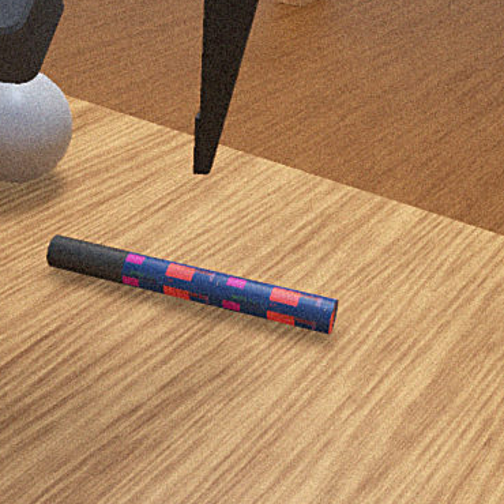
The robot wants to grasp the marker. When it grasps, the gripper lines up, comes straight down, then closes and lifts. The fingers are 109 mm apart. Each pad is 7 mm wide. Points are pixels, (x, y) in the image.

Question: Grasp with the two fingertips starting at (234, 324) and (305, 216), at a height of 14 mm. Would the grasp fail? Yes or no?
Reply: Yes
